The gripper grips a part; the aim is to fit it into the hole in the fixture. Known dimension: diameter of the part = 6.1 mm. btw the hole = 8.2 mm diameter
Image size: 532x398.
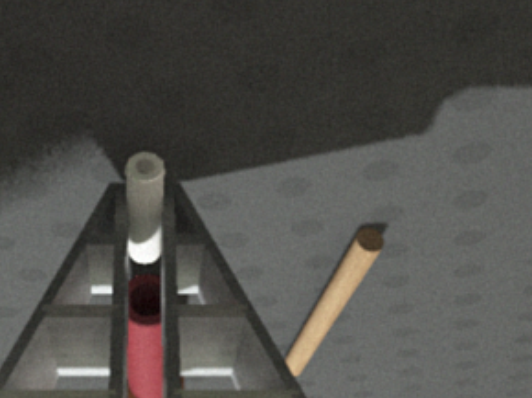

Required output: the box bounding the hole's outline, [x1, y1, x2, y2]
[128, 282, 166, 316]
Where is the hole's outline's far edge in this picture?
[147, 282]
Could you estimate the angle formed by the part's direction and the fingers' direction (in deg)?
90
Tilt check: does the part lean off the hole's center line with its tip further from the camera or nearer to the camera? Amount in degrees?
2 deg nearer
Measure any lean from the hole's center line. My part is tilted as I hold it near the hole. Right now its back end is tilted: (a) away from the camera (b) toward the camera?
a
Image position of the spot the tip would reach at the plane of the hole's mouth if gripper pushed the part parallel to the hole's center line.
[147, 303]
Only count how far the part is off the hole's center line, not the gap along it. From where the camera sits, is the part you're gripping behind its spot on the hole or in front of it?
In front
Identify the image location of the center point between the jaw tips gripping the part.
[144, 201]
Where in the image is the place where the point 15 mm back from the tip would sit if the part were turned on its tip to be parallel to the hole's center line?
[142, 204]
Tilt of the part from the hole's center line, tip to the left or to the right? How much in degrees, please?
2 deg left
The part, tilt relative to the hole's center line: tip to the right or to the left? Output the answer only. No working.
left
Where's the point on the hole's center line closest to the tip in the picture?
[145, 244]
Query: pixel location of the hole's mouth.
[147, 299]
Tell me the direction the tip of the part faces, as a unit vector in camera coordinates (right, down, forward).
[0.00, 0.53, 0.85]
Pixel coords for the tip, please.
[144, 248]
